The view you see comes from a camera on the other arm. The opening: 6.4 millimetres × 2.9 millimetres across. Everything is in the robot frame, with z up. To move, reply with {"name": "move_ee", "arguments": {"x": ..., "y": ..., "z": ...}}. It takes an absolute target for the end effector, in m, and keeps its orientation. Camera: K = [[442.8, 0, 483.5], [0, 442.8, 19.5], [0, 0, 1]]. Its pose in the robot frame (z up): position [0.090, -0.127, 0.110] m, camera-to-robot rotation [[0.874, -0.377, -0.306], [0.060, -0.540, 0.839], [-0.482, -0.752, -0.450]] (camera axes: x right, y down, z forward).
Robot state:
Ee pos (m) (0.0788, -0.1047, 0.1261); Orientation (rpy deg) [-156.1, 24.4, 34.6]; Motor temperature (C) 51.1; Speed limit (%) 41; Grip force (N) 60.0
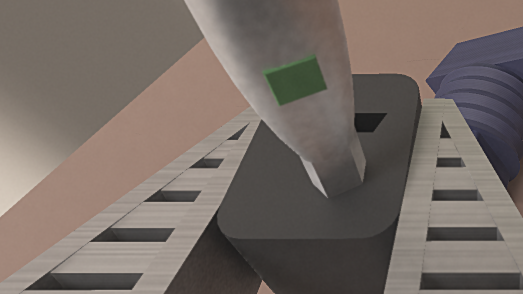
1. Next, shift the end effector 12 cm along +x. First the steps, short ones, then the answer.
Now at (0.0788, -0.1047, 0.1261)
Move by (0.1200, 0.0000, 0.0000)
x: 0.0788 + 0.1200 = 0.1988
y: -0.1047 + 0.0000 = -0.1047
z: 0.1261 + 0.0000 = 0.1261
Final answer: {"name": "move_ee", "arguments": {"x": 0.1988, "y": -0.1047, "z": 0.1261}}
